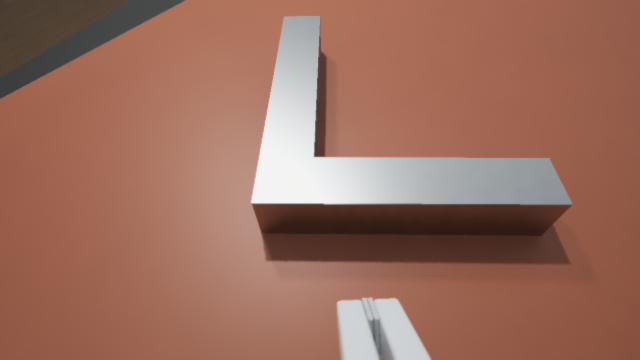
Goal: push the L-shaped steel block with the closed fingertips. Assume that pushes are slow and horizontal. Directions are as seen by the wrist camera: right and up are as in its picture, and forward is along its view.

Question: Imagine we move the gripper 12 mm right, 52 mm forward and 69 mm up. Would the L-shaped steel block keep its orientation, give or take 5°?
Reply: No.

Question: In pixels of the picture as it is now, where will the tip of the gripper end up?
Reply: [377, 131]

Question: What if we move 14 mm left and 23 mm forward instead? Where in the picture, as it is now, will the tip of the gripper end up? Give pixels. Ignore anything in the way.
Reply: [324, 291]

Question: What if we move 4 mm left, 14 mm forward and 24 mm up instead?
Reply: [351, 234]

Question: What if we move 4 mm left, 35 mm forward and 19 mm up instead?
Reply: [346, 238]
